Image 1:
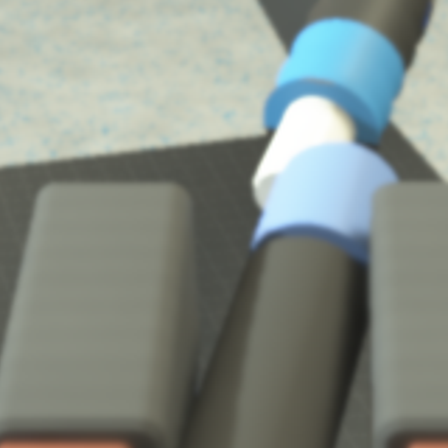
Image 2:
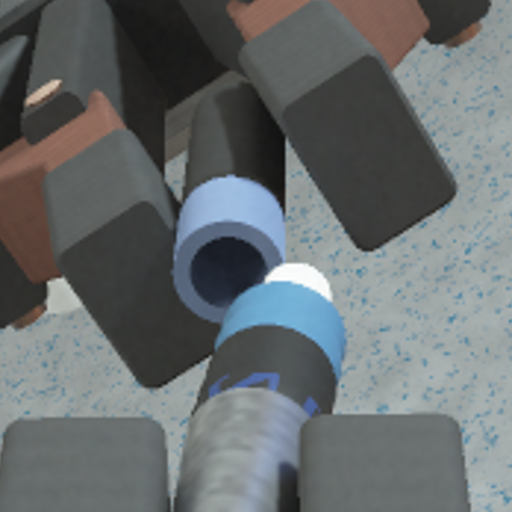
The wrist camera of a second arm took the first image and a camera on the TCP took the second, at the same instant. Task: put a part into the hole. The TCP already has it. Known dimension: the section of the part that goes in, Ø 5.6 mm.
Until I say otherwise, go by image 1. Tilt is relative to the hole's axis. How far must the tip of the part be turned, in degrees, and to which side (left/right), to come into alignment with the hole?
4 degrees, right

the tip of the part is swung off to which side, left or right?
left

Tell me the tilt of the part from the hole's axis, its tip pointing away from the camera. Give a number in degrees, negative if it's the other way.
6

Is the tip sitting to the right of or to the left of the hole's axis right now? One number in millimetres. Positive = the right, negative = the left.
-3.5

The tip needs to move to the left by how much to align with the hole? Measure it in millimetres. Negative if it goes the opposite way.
-3.5

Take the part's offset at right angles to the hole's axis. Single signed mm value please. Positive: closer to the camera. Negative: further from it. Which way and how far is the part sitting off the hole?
-4.3

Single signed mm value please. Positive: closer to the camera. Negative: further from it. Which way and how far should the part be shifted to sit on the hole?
4.3
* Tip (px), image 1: (288, 197)
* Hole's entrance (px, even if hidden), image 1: (339, 193)
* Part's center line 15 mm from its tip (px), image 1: (342, 80)
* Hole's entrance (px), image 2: (228, 273)
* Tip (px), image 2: (296, 294)
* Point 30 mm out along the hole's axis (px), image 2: (217, 453)
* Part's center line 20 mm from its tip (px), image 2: (265, 405)
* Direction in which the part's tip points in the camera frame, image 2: [0.11, -0.46, 0.88]
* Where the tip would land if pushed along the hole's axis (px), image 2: (296, 278)
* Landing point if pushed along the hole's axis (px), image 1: (279, 221)
